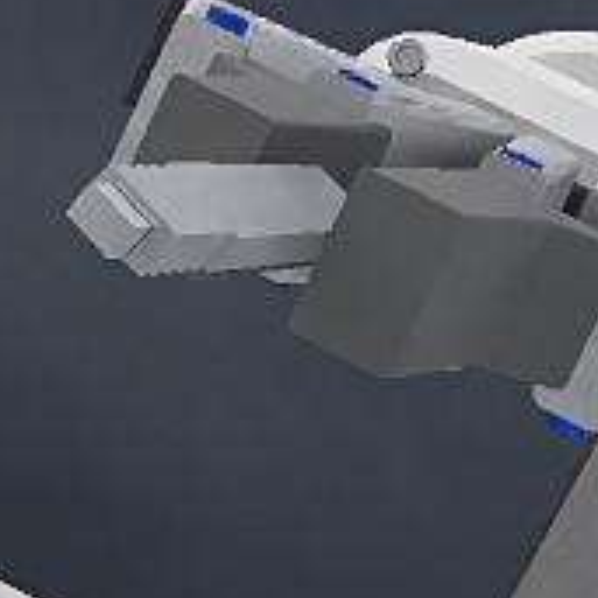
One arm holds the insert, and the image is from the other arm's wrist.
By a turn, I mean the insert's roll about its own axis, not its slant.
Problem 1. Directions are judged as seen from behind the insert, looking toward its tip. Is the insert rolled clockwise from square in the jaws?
no
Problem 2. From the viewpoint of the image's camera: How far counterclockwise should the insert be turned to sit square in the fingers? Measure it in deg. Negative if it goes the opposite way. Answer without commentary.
19.1
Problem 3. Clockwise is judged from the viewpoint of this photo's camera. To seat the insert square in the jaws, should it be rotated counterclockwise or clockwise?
counterclockwise
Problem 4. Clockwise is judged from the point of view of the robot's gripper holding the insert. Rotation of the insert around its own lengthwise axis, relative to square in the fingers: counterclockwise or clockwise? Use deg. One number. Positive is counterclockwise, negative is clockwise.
19.1
